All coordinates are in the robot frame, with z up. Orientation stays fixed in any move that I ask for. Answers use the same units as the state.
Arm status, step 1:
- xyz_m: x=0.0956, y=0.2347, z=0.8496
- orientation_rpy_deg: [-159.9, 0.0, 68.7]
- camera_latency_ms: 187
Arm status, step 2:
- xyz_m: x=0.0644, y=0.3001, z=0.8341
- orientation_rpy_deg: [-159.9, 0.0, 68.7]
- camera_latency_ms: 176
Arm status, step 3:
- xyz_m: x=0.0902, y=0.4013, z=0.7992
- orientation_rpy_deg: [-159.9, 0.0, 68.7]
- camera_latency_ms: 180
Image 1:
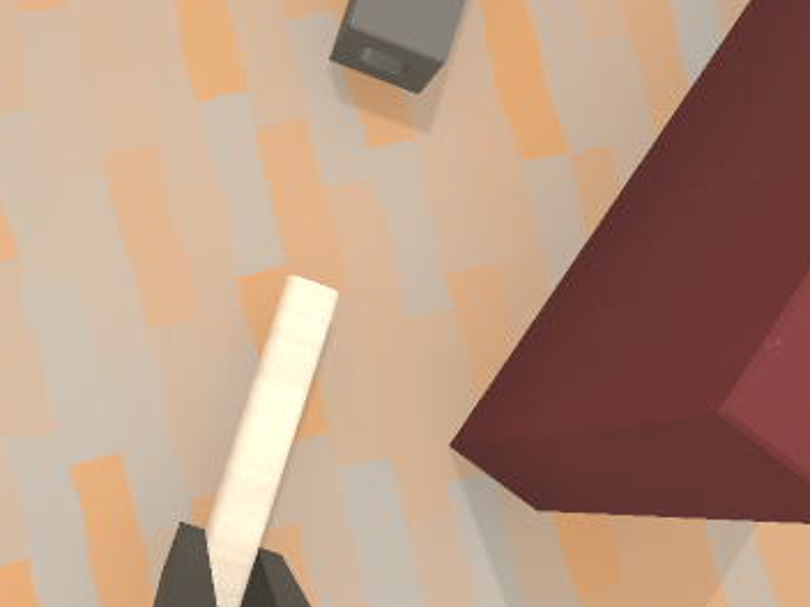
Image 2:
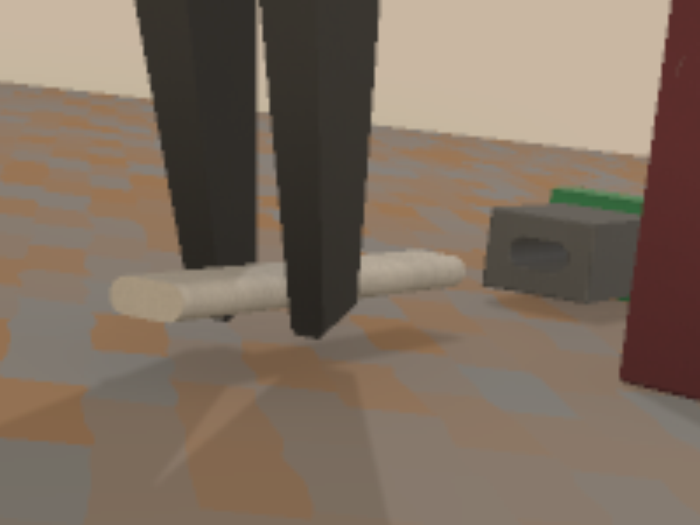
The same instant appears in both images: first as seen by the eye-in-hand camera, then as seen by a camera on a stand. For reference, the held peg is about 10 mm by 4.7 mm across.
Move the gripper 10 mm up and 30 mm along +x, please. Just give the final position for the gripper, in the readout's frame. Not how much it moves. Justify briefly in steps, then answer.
Now at x=0.0902, y=0.4013, z=0.7992
Move by x=0.0300, y=0.0000, z=0.0100
x: 0.0902 + 0.0300 = 0.1202
y: 0.4013 + 0.0000 = 0.4013
z: 0.7992 + 0.0100 = 0.8092
Answer: x=0.1202, y=0.4013, z=0.8092
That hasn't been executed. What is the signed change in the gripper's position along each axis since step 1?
x=-0.0054, y=0.1666, z=-0.0504
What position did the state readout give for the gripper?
x=0.0902, y=0.4013, z=0.7992
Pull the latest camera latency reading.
180 ms
